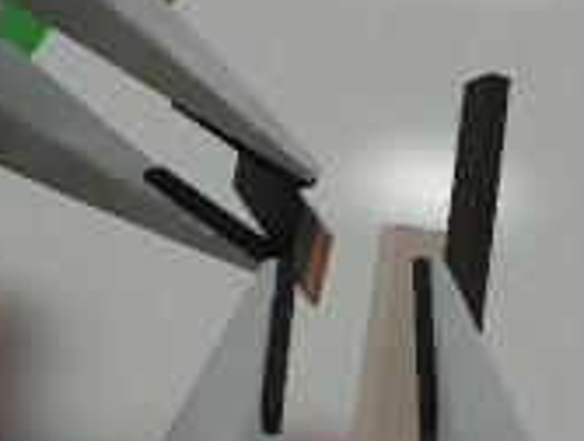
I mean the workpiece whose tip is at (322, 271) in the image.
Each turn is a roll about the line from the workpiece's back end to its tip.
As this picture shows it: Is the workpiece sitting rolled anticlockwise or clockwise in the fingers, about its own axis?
anticlockwise
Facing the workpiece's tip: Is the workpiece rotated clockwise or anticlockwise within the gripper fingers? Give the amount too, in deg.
anticlockwise, 12°
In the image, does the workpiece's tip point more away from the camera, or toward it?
toward
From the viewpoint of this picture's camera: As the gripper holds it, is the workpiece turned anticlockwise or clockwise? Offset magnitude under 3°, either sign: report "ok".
anticlockwise
